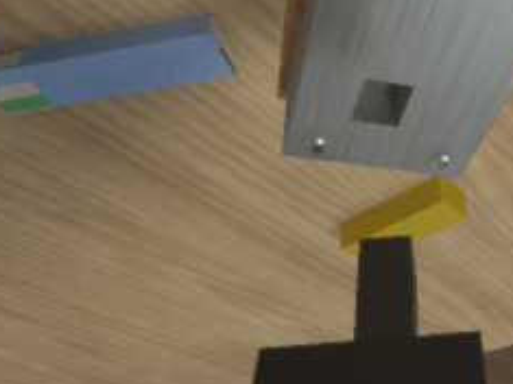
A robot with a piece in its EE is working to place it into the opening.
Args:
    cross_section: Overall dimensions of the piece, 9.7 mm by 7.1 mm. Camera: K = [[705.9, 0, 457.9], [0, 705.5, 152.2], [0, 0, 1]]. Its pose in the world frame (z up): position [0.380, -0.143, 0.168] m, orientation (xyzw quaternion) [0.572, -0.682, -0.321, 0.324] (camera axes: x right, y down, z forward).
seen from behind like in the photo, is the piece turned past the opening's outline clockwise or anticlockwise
anticlockwise
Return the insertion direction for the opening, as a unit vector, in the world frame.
[0.00, 0.00, -1.00]
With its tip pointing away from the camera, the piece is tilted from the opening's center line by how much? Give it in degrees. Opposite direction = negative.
+14.2
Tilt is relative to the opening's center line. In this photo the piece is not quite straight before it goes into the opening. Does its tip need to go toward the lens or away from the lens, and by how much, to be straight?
Toward the lens, 14.2°
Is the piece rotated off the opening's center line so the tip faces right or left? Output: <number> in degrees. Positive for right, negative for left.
+1.5
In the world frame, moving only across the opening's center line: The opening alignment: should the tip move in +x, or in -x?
+x
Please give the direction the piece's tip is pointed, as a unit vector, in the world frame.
[-0.24, 0.03, -0.97]
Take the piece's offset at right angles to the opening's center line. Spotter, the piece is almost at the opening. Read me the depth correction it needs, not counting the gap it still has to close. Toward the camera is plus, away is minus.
+1.1 mm
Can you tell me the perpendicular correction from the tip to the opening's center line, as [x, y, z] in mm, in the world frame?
[1.2, 0.4, 0.0]
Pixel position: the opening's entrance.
(382, 103)
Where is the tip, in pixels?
(389, 260)
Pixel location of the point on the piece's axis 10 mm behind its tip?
(388, 318)
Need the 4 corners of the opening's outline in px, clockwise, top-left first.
(364, 78), (414, 86), (397, 126), (350, 119)
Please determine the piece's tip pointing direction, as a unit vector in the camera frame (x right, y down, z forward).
[-0.06, -0.64, 0.77]
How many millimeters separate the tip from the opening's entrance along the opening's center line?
27.9 mm
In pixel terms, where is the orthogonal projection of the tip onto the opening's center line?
(384, 256)
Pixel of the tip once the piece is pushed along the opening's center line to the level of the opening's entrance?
(386, 107)
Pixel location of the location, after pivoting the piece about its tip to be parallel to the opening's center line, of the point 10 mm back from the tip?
(390, 327)
